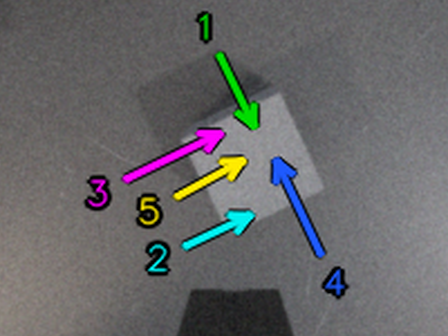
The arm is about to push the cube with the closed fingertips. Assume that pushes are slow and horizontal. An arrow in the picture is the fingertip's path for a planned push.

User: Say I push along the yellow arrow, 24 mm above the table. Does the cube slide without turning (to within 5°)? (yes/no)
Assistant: yes
